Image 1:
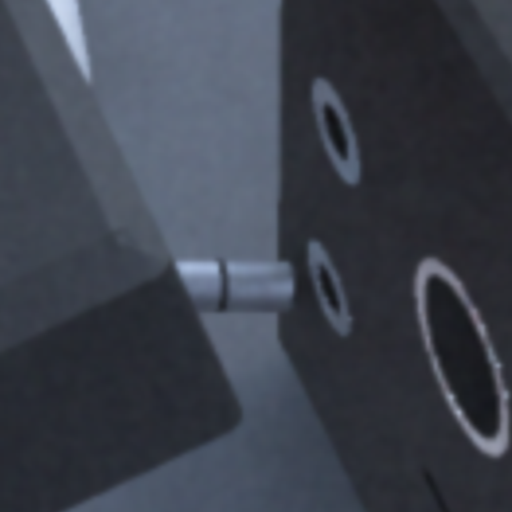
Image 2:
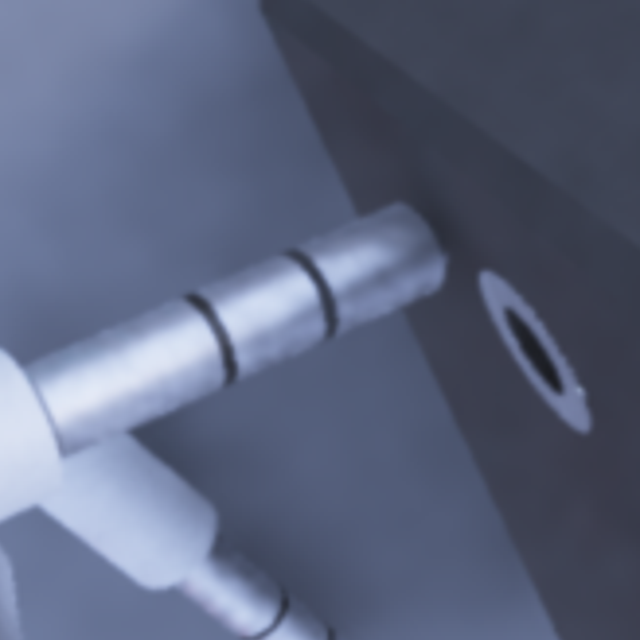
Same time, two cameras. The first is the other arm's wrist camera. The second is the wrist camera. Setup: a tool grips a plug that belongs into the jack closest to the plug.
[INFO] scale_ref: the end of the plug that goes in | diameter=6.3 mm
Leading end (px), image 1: [293, 286]
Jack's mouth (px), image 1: [328, 288]
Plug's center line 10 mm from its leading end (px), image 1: [214, 286]
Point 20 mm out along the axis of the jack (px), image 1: [174, 343]
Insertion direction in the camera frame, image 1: [0.92, -0.34, 0.19]
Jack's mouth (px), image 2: [534, 350]
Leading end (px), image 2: [425, 242]
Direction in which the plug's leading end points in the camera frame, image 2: [0.90, -0.39, 0.20]
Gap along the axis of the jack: 1.8 mm
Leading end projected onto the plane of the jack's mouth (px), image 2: [448, 229]
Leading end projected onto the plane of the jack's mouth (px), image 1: [306, 281]
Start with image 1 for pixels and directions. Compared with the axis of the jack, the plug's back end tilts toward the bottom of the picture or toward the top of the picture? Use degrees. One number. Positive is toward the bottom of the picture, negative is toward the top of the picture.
-19
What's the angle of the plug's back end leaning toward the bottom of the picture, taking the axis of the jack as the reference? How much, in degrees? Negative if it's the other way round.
-19
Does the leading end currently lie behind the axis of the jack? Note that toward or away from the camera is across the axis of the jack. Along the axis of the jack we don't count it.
Yes
